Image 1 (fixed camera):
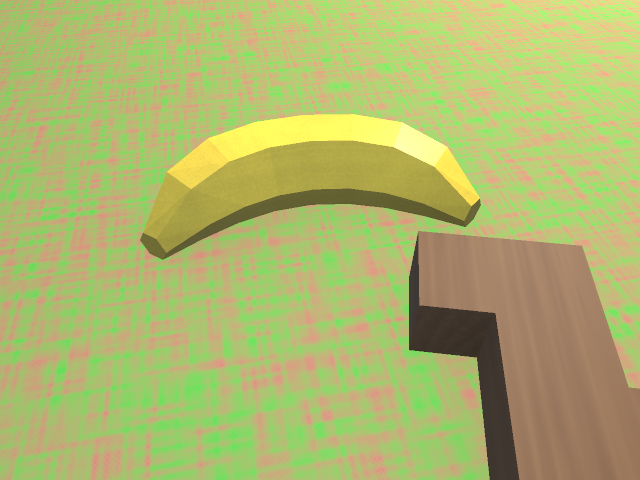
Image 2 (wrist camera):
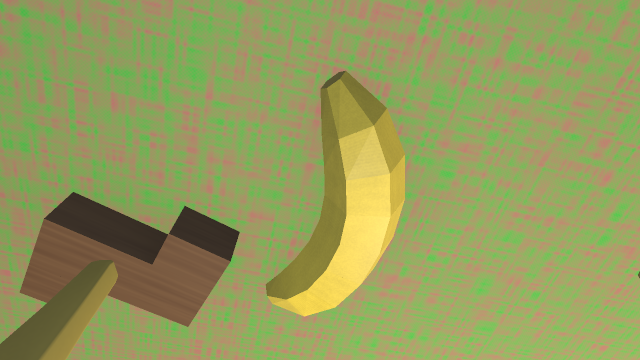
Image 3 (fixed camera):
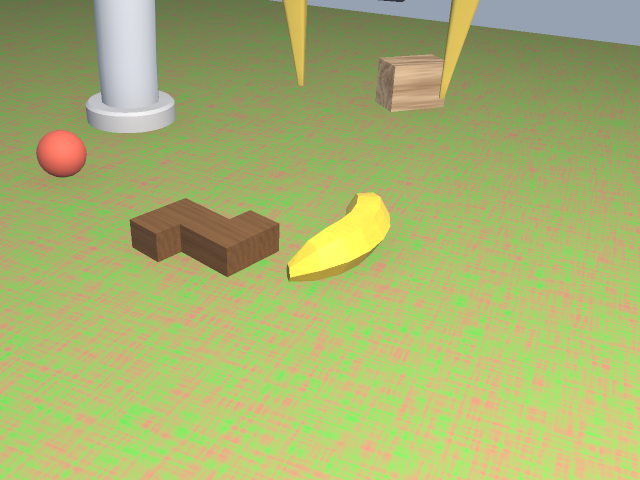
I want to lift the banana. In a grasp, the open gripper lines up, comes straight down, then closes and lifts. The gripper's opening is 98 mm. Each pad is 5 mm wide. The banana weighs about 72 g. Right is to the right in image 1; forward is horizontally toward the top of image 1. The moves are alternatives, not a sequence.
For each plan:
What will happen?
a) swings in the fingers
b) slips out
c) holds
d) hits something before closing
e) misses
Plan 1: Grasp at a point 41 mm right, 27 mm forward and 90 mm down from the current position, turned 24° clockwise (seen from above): c
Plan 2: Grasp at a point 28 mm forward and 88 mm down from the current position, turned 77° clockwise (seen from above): e
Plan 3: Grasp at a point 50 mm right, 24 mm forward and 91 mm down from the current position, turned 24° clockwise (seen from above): c
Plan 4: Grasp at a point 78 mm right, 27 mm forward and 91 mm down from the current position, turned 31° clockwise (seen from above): c
